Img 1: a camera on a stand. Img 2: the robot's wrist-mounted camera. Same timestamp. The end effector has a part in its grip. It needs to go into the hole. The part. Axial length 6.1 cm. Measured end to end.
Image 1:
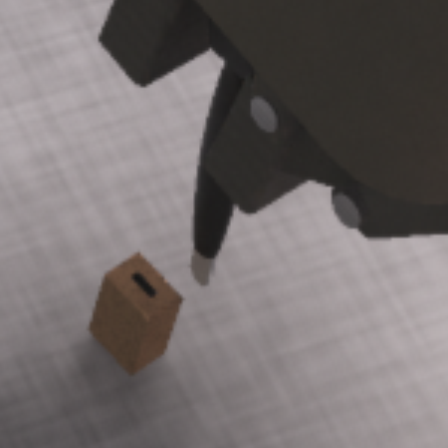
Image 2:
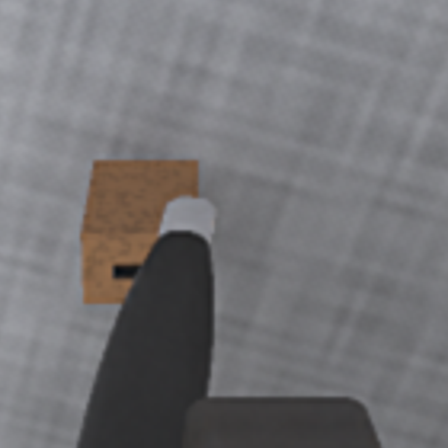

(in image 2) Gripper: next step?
Tilt the part's tail end 5° to the right, pivoting on its tip. Turn it 2° anticlockwise, as seen from its tail end. Move the part 0.0039 m to the left and 0.0065 m further from the camera. Then slide it straight in.
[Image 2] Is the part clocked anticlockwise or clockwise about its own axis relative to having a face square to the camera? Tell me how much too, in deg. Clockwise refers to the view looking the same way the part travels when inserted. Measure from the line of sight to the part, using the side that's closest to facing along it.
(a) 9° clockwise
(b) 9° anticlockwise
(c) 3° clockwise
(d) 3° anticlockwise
b
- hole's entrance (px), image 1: (144, 284)
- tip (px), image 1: (199, 281)
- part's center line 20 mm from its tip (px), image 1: (216, 190)
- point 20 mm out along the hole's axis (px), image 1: (170, 202)
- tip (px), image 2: (192, 200)
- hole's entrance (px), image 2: (139, 272)
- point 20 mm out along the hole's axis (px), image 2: (127, 419)
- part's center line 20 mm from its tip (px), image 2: (161, 341)
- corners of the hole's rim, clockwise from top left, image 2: (113, 265), (165, 265), (165, 279), (113, 278)
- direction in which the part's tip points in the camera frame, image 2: [0.19, -0.47, 0.86]
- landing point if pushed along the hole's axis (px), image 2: (192, 199)
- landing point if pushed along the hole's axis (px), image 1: (199, 282)
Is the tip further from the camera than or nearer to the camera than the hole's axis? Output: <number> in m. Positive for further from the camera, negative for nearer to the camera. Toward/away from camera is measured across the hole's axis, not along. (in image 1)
0.0032
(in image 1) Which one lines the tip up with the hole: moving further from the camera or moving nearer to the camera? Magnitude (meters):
0.0032 m nearer
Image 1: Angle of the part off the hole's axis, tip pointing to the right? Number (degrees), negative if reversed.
5
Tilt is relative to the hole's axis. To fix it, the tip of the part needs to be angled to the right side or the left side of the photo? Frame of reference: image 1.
It needs to be angled to the left side.
